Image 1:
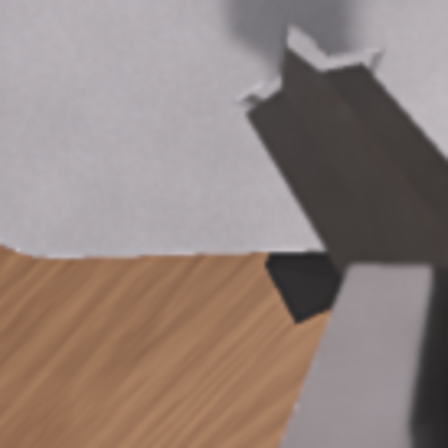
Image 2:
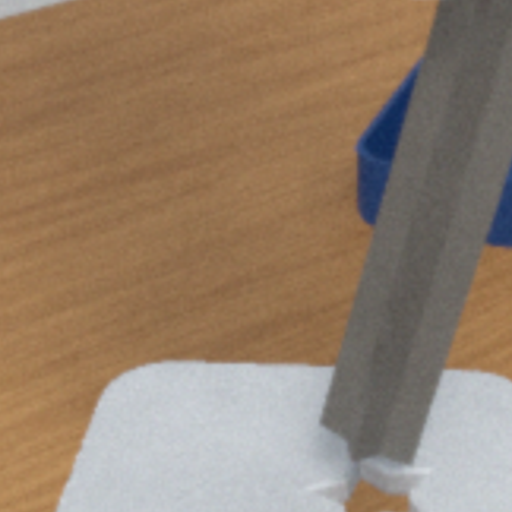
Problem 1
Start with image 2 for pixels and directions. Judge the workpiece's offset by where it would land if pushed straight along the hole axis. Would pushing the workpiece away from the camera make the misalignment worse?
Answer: Yes

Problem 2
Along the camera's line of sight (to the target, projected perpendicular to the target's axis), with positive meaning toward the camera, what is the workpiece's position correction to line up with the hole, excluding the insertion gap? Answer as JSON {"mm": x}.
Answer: {"mm": 2.2}

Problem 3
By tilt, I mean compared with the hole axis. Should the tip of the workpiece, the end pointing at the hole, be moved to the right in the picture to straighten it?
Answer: Yes

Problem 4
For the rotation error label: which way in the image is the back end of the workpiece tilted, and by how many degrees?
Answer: Right, 15.1°

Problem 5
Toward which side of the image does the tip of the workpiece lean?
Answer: Left
